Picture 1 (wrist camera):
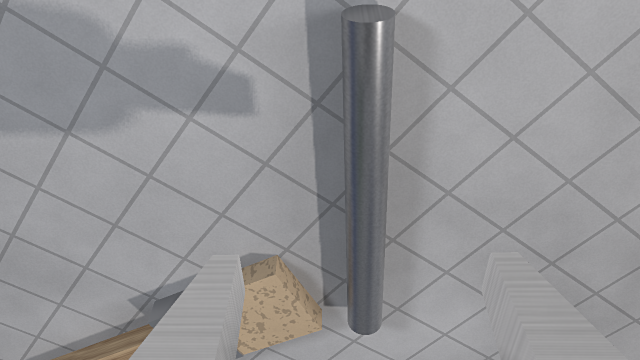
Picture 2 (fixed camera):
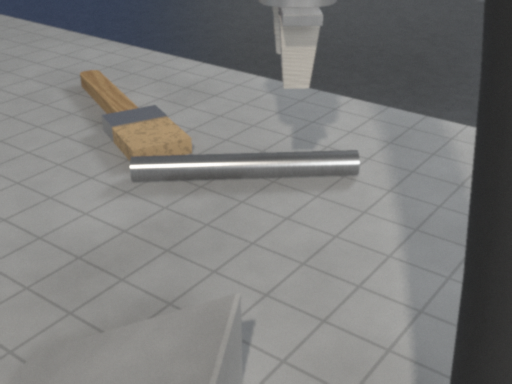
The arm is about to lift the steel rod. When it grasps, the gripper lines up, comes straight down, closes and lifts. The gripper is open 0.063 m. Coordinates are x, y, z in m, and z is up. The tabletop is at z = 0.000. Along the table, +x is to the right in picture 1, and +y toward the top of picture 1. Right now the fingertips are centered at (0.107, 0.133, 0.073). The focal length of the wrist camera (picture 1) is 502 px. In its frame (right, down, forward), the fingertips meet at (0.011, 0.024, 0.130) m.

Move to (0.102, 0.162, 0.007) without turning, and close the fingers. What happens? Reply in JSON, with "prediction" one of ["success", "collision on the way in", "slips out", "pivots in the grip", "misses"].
{"prediction": "success"}

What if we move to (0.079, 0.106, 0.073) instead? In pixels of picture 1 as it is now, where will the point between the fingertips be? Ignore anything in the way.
(260, 335)
